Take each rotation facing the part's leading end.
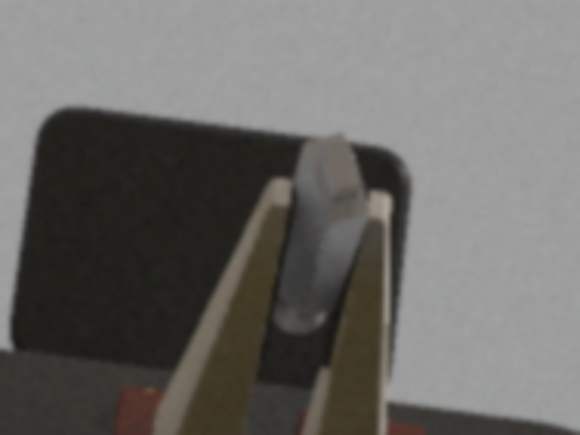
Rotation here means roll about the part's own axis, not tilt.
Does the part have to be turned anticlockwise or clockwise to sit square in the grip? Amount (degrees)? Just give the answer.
Clockwise, 24 deg
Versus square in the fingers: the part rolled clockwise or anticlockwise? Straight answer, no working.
Anticlockwise
